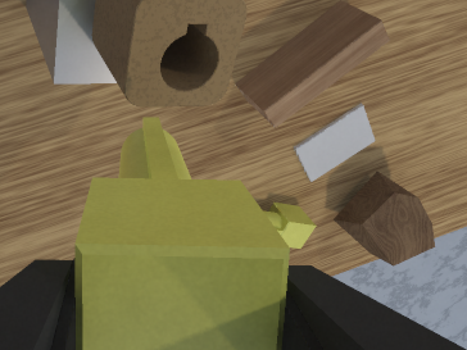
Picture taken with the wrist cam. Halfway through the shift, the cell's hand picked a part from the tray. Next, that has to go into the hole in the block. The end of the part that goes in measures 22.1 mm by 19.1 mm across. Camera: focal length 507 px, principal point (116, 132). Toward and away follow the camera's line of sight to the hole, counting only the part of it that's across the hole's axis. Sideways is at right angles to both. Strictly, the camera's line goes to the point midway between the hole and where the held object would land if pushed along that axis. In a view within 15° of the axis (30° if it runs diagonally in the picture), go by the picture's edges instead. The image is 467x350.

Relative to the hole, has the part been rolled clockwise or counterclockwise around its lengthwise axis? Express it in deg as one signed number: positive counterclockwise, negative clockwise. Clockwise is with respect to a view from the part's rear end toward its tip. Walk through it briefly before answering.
Across its tip, its midline runs from (120, 155) to (179, 156)
Matched to the hole, that would run from (121, 153) to (179, 158)
So it's rolled about 4° counterclockwise
=> 4
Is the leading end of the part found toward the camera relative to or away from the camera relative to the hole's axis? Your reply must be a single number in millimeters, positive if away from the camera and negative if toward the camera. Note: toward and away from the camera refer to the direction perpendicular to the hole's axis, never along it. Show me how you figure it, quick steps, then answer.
Tip at (150, 155), hole at (189, 63)
Gap along the axis ≈ 17.2 mm
Pushed straight in, it lands at (134, 128)
Its miss has a component of 20.3 px away from the camera
Scale that way ≈ 2.4 px/mm
Offset = 20.3 / 2.4 = 8.5 mm
=> 8.5
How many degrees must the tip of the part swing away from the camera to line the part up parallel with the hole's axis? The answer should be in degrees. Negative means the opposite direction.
-27
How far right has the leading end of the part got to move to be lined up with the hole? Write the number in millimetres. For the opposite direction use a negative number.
28.4
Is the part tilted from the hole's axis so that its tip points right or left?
Right
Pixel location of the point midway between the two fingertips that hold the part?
(170, 297)
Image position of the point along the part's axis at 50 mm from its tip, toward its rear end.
(158, 208)
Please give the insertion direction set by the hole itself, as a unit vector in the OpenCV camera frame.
[-0.26, -0.51, 0.82]
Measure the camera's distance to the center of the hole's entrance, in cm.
17.4 cm
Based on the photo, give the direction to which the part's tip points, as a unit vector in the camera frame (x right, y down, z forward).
[0.03, -0.20, 0.98]
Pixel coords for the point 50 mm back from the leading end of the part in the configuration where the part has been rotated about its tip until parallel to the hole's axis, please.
(214, 269)
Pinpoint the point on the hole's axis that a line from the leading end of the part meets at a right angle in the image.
(211, 85)
